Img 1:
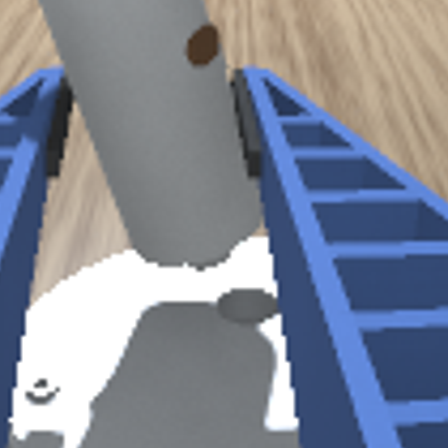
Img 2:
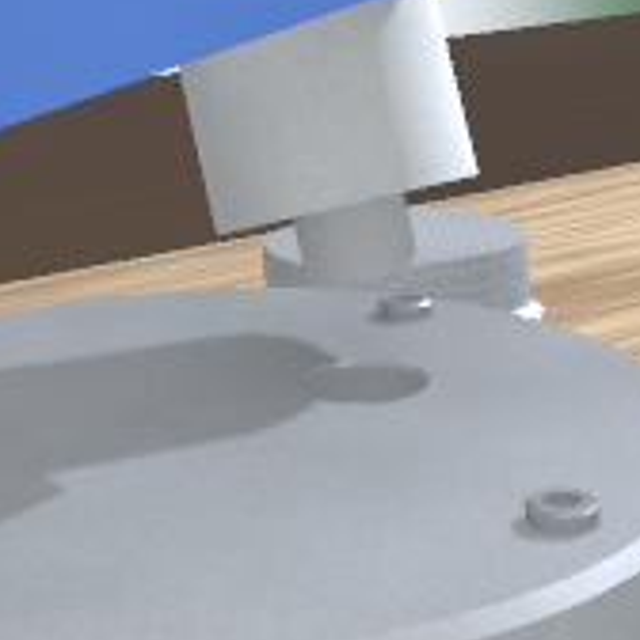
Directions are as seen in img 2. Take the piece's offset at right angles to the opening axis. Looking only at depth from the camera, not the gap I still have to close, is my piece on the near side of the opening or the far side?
It's on the far side.

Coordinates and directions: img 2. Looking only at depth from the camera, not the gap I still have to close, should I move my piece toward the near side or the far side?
Toward the near side.

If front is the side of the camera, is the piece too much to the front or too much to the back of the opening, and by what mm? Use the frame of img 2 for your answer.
Too much to the back, 9 mm.

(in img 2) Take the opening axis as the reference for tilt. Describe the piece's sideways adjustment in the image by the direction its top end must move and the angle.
Right, 12°

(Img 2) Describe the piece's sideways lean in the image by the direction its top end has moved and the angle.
Left, 12°

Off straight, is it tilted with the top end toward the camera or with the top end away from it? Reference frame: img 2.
Top away

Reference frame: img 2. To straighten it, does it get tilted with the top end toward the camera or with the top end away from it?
Top toward
